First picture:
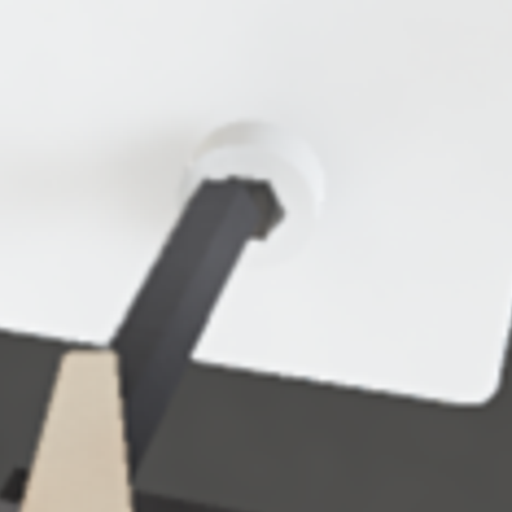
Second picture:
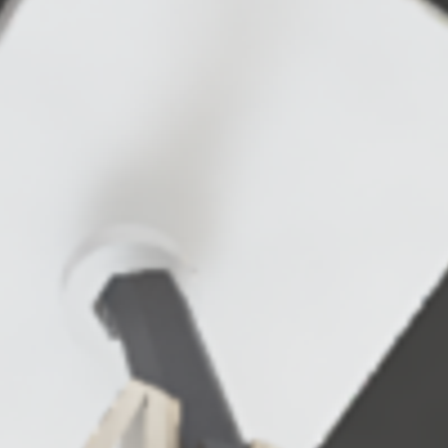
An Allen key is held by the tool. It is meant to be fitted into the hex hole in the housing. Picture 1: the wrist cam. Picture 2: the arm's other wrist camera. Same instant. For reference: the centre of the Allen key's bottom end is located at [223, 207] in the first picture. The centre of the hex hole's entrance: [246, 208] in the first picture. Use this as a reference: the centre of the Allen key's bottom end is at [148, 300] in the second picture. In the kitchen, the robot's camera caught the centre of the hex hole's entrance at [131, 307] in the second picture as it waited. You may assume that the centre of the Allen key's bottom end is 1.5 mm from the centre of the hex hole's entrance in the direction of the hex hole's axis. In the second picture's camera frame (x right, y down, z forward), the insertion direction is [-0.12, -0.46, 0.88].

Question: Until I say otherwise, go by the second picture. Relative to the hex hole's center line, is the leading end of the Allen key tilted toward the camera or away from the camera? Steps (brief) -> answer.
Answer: If it were straight, the Allen key would be seen about 23° from end-on
It's seen about 20° from end-on
Its tail end leans 23 - 20 = 3° toward the camera, so its leading end points away from the camera
=> Away

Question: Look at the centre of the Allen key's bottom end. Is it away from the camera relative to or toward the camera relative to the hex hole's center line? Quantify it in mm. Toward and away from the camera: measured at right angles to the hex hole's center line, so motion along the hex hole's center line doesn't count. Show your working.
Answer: The second picture: leading end at [148, 300], hex hole at [131, 307]
The first picture: leading end at [223, 207], hex hole at [246, 208]
Let g be the gap along the axis, d the offset away from the second picture's camera, and s the offset to the right in the second picture
s ≈ 1.9 mm
In the second picture it looks -0.4 mm out along the axis: 0.39 g + 0.92 d - 0.01 s = -0.4
In the first picture it looks 0.6 mm out along the axis: 0.54 g - 0.68 d - 0.5 s = 0.6
Solving: g = 1.5 mm, d = -1.1 mm
=> Toward, 1.1 mm

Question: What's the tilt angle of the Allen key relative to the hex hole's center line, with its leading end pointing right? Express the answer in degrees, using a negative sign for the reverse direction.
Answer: -3
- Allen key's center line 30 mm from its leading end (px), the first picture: [130, 384]
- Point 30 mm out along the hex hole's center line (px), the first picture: [182, 388]
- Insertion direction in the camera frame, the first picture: [0.24, -0.62, 0.74]
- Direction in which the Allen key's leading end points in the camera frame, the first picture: [0.31, -0.61, 0.73]
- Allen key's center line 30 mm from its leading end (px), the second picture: [186, 414]
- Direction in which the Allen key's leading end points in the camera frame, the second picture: [-0.16, -0.40, 0.90]
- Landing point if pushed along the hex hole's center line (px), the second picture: [147, 294]
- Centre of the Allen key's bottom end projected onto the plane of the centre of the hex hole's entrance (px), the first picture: [226, 199]
